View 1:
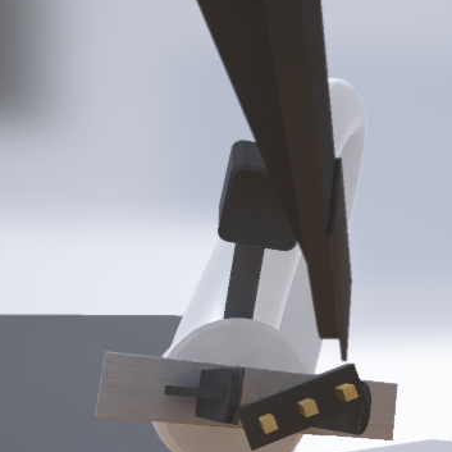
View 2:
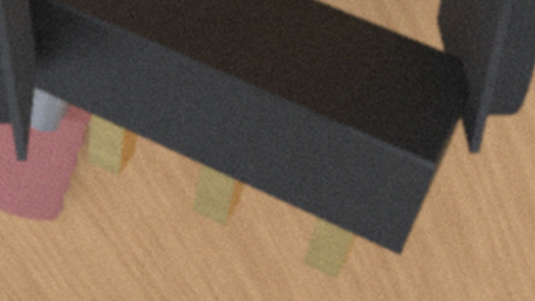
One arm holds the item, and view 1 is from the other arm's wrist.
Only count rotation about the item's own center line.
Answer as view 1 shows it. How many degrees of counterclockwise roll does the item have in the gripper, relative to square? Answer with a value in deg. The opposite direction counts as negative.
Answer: 27
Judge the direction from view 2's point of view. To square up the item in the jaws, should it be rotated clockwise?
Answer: No
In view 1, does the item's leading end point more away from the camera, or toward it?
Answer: Toward
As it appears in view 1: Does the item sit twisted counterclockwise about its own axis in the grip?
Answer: Yes
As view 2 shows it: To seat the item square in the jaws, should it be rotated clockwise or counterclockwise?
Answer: Counterclockwise
